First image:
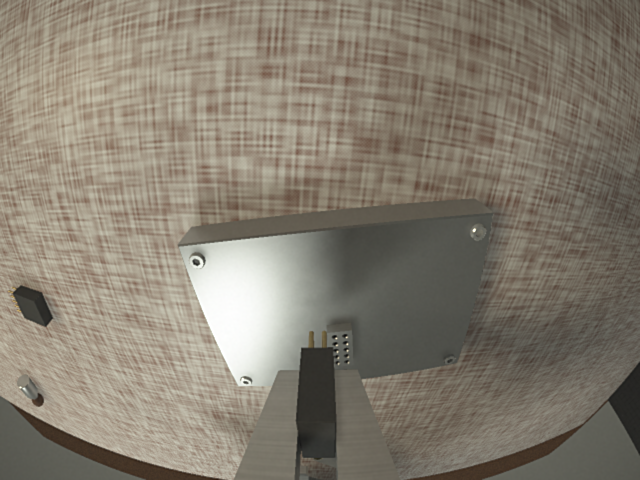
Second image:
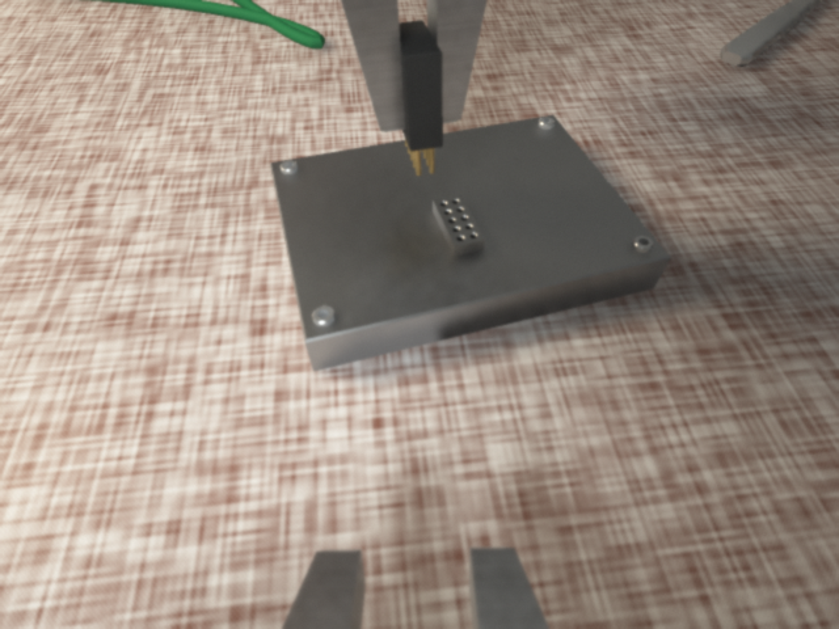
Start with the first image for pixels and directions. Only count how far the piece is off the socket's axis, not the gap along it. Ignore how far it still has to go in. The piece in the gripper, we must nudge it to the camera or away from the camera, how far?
Away from the camera, 13 mm.
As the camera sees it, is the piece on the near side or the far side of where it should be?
the near side
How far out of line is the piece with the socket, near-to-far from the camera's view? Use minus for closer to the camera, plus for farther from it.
-13 mm
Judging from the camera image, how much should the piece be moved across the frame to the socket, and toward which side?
7 mm toward the right
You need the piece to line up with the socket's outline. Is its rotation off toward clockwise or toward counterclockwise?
It's off toward clockwise.
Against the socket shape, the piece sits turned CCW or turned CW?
CW
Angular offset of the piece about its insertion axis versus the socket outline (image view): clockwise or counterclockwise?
clockwise
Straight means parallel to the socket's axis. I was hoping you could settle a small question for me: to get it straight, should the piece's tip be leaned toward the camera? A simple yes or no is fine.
Yes
